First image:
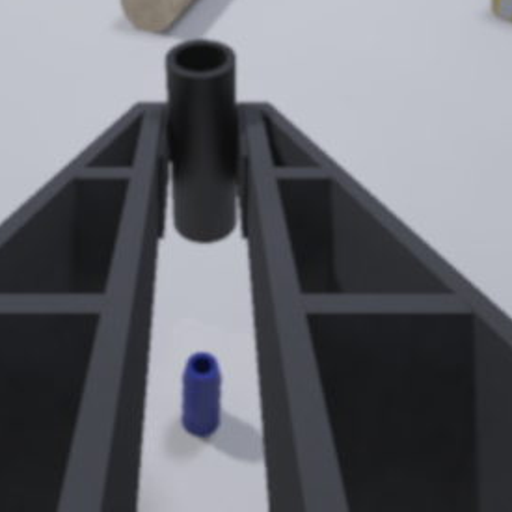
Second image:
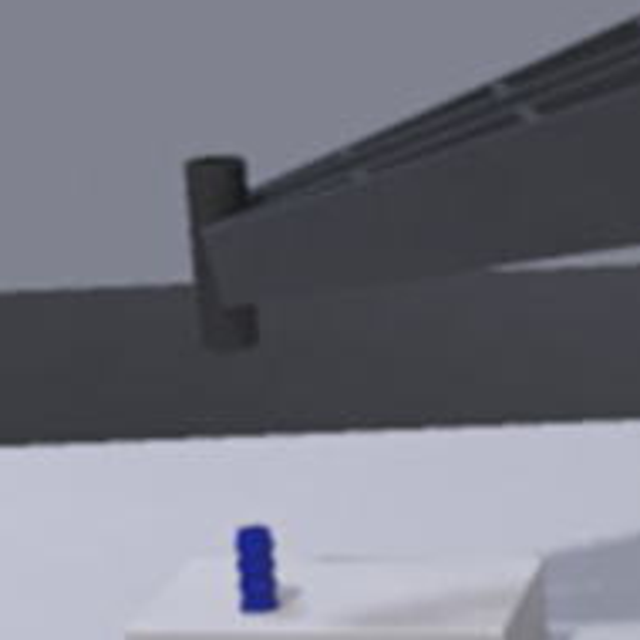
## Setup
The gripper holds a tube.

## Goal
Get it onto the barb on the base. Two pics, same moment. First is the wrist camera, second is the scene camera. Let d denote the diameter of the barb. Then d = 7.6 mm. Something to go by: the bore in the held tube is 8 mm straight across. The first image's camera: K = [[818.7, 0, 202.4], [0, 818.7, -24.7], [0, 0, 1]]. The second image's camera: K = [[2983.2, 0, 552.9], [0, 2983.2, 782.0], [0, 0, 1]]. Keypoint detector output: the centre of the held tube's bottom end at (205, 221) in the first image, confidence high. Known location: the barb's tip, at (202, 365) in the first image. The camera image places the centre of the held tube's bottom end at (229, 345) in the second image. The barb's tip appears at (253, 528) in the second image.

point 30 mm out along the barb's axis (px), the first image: (205, 240)
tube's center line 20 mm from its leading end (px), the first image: (202, 122)
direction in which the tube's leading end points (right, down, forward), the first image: [0.02, 0.90, 0.44]
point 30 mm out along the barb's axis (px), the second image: (239, 360)
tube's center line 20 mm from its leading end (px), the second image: (220, 229)
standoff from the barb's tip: 32.6 mm
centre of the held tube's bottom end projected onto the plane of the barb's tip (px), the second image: (244, 529)
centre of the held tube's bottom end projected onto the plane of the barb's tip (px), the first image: (201, 358)

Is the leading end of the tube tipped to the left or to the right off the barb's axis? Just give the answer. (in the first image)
right

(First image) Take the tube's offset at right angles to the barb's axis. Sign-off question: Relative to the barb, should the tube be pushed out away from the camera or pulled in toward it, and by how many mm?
In toward the camera, 1.5 mm

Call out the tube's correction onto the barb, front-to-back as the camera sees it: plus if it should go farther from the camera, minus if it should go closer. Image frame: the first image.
-1.5 mm
